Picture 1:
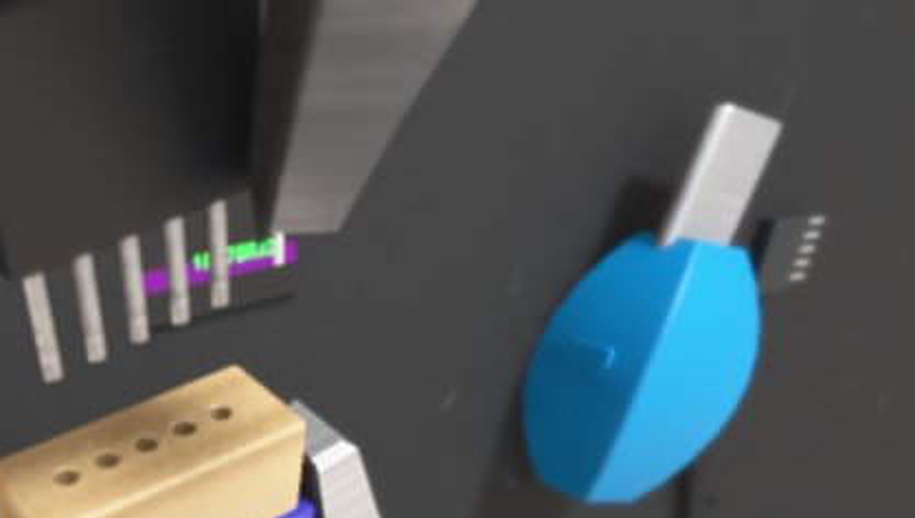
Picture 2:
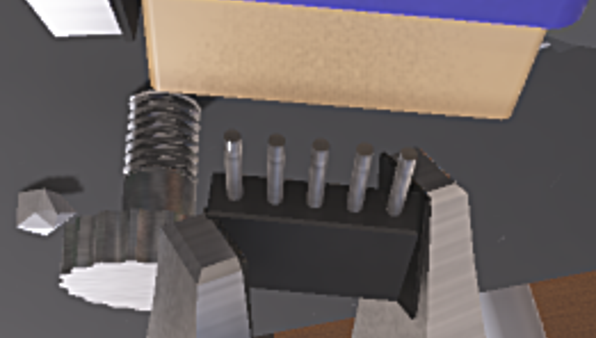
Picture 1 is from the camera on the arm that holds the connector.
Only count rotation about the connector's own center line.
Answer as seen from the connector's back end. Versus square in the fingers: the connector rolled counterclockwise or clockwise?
Counterclockwise
